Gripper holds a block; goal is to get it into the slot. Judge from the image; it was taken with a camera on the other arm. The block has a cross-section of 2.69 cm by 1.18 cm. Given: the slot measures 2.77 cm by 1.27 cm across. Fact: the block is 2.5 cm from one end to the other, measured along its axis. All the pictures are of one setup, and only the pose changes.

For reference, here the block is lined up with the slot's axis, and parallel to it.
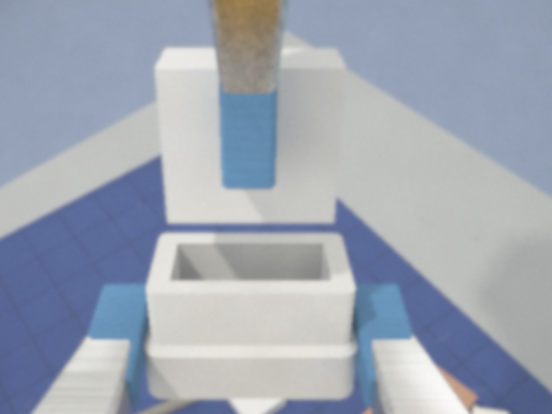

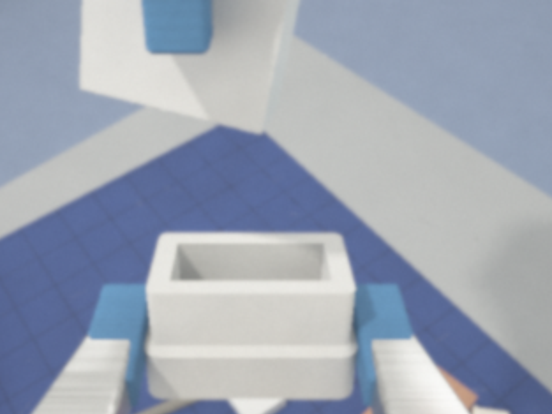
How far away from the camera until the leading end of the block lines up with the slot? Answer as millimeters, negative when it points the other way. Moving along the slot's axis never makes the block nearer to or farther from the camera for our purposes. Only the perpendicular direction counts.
2.6

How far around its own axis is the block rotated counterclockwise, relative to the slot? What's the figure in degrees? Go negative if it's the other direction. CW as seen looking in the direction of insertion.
-12.6

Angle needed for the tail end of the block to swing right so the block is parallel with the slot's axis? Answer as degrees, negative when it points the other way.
-10.1
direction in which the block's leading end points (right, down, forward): [-0.18, 0.84, 0.51]

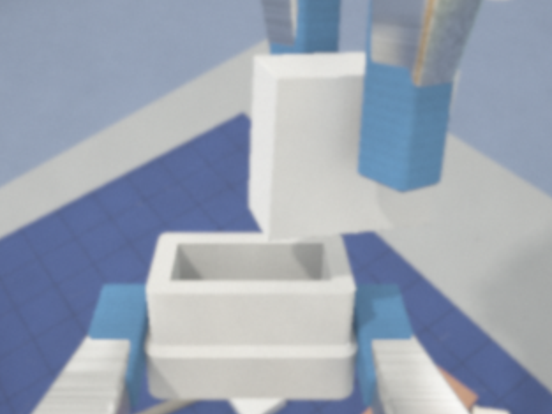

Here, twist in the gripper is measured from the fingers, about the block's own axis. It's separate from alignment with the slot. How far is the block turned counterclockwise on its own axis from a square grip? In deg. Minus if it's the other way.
-15.5

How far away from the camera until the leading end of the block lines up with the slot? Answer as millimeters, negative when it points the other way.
2.2

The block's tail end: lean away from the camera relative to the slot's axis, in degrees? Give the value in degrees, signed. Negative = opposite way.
0.2

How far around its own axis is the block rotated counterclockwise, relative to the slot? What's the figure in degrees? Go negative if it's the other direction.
14.3

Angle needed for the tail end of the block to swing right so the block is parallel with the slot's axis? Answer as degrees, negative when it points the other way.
-1.8
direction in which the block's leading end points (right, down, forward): [-0.03, 0.85, 0.52]
